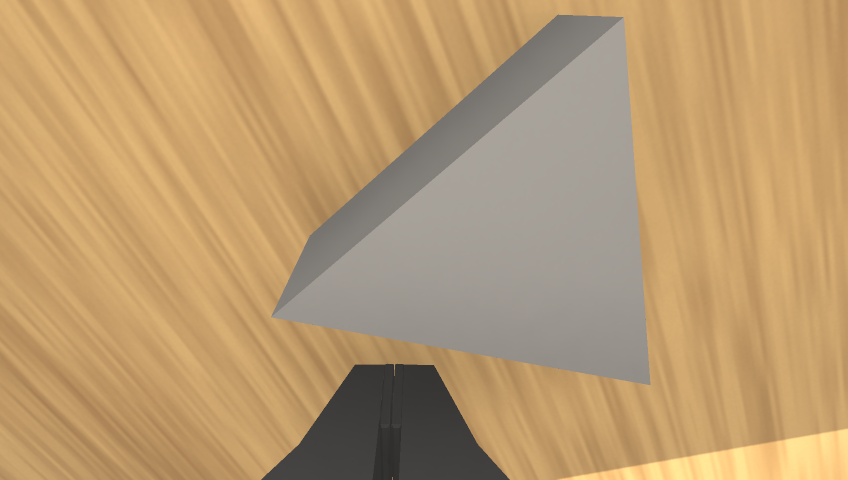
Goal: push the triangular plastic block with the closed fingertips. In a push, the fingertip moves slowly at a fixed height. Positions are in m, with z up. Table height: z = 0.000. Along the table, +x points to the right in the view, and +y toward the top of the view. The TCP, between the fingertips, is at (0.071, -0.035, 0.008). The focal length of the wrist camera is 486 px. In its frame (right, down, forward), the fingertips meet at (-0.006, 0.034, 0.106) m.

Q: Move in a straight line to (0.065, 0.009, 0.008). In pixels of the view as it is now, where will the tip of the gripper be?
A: (358, 208)

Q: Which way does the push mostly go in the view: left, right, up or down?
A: up

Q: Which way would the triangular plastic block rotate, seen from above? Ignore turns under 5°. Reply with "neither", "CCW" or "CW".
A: CW

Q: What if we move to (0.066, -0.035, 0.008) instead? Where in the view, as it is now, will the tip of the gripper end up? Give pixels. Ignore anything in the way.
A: (372, 395)
